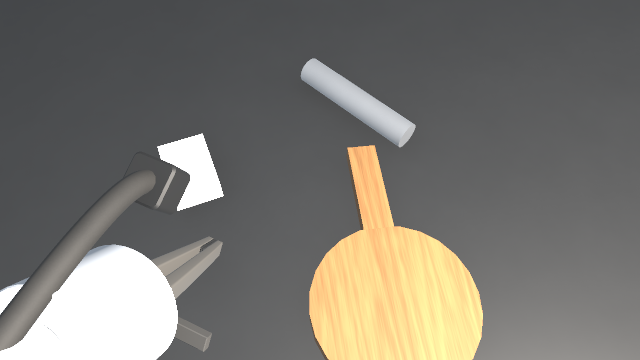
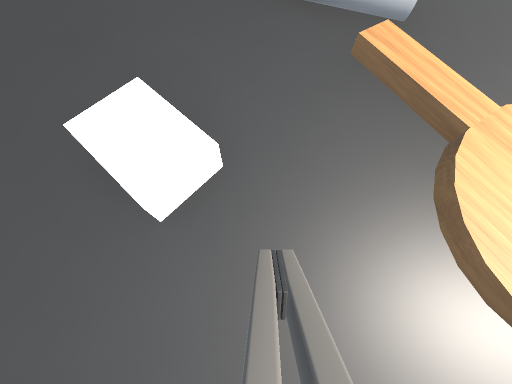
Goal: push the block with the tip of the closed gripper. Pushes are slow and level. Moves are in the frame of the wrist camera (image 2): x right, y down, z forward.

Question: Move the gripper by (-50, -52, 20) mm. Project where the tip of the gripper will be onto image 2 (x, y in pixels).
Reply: (166, 141)

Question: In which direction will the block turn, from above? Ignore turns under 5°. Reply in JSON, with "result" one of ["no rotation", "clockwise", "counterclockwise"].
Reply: {"result": "counterclockwise"}
